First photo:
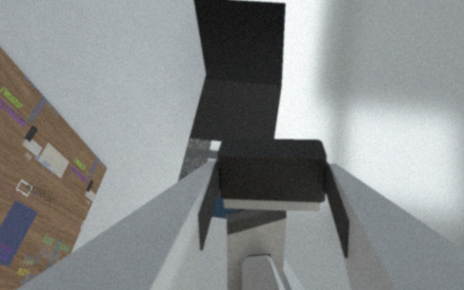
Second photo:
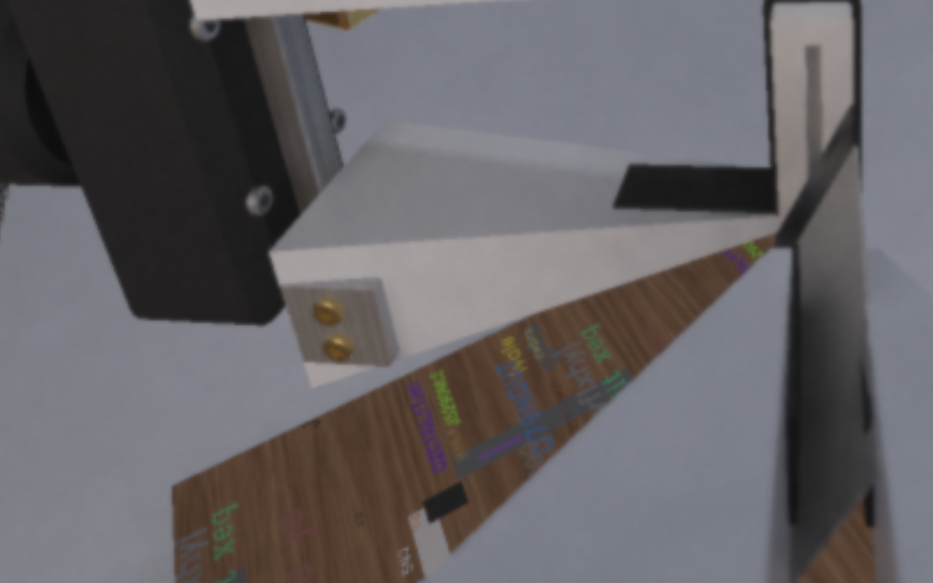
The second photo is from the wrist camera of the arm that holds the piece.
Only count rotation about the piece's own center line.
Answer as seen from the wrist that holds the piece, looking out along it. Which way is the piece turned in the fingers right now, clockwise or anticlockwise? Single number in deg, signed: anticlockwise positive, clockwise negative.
-26

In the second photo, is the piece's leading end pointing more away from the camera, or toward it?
Away

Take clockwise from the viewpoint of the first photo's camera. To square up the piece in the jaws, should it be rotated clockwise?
Yes

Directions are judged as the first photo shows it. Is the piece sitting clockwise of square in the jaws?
No
